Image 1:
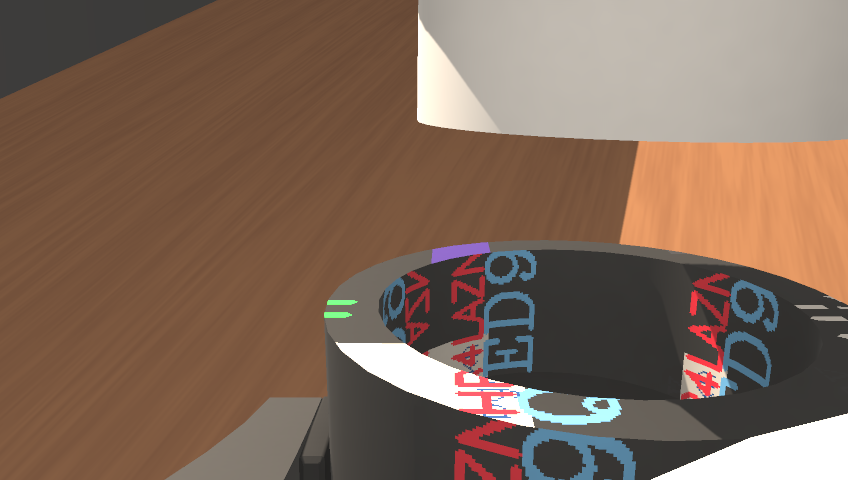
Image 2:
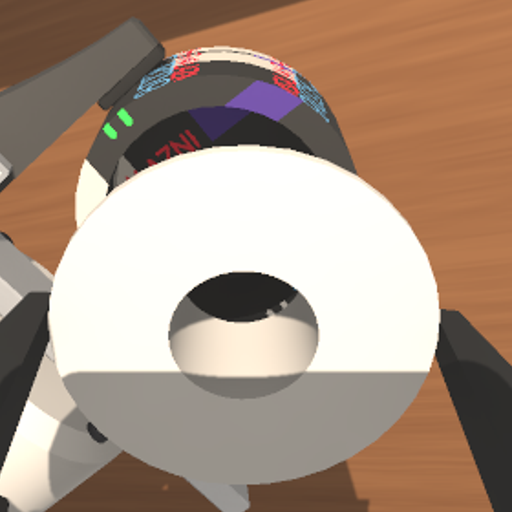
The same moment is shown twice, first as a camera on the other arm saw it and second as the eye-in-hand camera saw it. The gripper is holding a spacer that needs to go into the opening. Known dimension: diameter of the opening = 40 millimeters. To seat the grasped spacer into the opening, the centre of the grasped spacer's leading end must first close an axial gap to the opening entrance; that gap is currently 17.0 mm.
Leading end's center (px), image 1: [620, 122]
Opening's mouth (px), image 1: [583, 301]
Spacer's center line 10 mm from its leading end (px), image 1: [629, 11]
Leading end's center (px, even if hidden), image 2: [241, 267]
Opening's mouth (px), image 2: [219, 220]
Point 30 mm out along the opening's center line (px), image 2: [215, 302]
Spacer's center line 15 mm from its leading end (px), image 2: [243, 316]
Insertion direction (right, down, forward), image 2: [0.01, -0.49, 0.87]
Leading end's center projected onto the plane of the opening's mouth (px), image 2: [241, 224]
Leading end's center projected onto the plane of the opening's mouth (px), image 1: [608, 293]

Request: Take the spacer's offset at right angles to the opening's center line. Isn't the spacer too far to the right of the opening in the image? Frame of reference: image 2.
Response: Yes

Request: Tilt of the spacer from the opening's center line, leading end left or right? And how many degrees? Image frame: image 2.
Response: 0 degrees

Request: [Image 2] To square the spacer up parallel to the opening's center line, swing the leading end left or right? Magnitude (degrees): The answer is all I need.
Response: 0 degrees

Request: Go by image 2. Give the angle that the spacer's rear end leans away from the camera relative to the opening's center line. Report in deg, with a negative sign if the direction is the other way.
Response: 1

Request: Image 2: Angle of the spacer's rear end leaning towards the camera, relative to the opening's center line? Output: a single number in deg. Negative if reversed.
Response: -1

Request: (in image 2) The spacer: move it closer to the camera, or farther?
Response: Closer

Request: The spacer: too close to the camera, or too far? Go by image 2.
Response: Too far
